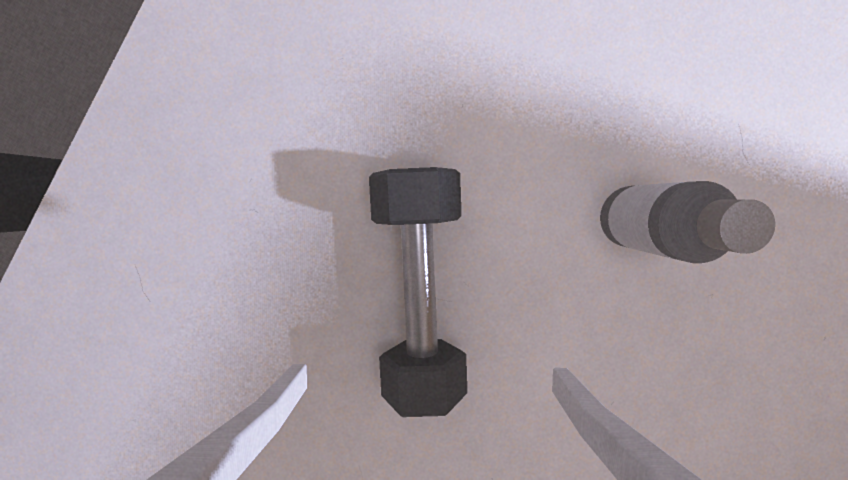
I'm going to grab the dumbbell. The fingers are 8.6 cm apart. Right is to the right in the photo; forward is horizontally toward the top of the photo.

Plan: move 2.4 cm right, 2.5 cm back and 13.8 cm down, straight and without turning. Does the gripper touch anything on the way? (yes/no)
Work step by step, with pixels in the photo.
Path of the gripper's tip: (429, 378) to (463, 323)
Height above the table: 18.9 cm to 5.1 cm
Nothing is in the way.
Answer: no
